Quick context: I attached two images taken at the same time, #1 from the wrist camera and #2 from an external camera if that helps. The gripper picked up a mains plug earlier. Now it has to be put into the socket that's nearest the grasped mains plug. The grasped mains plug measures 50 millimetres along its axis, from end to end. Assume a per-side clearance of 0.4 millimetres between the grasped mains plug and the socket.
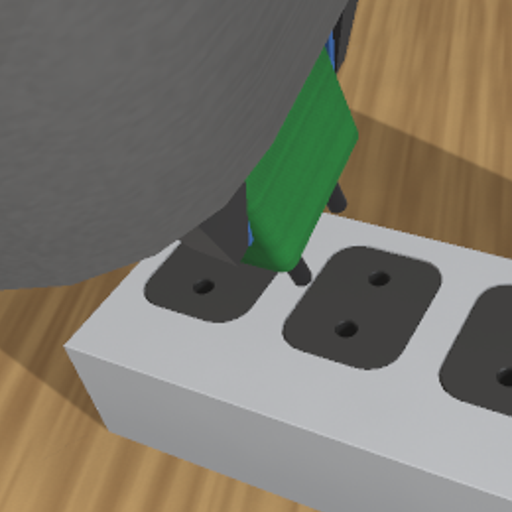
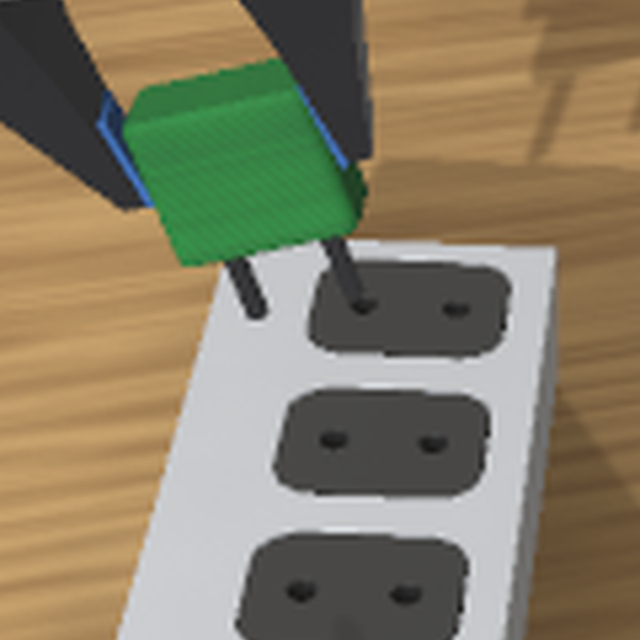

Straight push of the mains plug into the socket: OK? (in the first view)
Not yet. Tilt the mains plug's top 11 degrees right and 14 degrees farther from the camera, pivoting on its tip. Move the mains plug 7.6 mm right and 11.6 mm farther from the camera. Then push it straight in.

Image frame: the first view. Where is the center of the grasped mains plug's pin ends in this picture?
(321, 242)

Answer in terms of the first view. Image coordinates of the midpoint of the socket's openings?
(363, 302)

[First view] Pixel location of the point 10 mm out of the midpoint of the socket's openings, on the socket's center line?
(359, 274)

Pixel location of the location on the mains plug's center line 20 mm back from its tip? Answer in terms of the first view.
(292, 188)

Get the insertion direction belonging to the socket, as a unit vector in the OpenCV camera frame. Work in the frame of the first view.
[0.07, 0.67, 0.74]

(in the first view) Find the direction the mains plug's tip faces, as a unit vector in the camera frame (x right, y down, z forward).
[0.21, 0.43, 0.88]

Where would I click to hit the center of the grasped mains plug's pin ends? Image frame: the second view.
(307, 305)

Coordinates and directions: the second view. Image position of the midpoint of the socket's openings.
(383, 441)

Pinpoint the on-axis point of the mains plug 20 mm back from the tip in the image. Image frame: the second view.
(271, 220)

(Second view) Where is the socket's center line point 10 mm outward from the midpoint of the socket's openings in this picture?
(382, 401)

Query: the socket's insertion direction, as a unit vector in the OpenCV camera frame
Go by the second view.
[-0.07, 0.86, 0.50]

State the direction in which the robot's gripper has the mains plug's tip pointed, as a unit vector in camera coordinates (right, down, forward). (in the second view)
[0.23, 0.85, 0.47]

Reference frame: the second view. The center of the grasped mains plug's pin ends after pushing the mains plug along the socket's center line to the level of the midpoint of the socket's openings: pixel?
(312, 438)

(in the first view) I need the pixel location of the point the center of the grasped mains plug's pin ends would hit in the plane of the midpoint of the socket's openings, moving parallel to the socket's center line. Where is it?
(338, 340)
